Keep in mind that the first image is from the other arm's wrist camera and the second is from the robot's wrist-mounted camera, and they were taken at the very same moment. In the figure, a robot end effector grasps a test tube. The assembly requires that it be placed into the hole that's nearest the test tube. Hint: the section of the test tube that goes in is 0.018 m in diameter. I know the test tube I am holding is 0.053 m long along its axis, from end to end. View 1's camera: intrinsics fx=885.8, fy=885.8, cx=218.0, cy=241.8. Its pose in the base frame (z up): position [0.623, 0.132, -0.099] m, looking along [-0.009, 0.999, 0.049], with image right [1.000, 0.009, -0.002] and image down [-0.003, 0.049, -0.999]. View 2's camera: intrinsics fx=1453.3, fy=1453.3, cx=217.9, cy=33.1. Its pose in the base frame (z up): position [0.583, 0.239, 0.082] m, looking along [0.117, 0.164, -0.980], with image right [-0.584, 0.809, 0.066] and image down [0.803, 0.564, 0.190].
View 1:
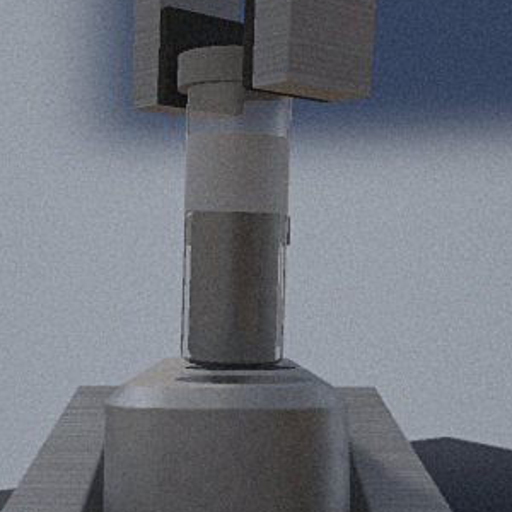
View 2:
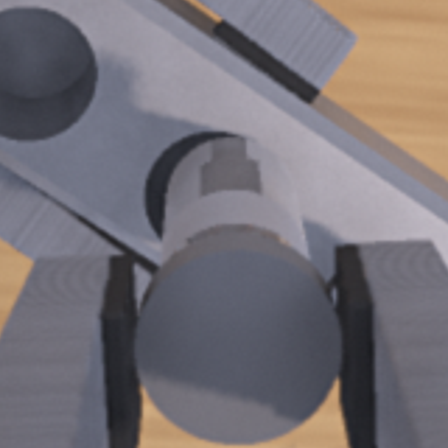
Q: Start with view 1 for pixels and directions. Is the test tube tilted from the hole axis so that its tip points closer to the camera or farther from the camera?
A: Farther
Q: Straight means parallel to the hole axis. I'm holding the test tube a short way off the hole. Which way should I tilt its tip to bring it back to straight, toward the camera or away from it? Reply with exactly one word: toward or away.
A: toward
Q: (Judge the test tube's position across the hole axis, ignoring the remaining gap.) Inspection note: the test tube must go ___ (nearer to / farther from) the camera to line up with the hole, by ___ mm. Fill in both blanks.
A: Nearer to, 2 mm
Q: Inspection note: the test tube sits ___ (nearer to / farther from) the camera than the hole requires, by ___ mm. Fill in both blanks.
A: Farther from, 2 mm
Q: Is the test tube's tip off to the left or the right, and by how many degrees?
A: The left, 2°
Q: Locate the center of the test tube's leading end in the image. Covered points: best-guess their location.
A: (231, 361)
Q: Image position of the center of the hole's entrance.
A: (240, 367)
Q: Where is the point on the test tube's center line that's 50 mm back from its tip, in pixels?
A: (240, 73)
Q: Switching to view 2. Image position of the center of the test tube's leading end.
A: (231, 198)
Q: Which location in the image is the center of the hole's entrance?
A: (211, 196)
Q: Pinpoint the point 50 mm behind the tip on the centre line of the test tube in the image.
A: (237, 339)
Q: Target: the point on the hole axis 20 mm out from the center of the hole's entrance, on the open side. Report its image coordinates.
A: (225, 247)
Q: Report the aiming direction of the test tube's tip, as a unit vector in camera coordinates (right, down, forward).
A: [0.00, -0.19, 0.98]
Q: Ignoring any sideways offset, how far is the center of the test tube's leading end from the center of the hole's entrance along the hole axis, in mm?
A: 1 mm
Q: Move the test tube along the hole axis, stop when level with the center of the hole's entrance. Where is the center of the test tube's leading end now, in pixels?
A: (230, 195)
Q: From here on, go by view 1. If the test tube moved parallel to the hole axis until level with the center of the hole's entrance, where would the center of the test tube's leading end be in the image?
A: (231, 366)
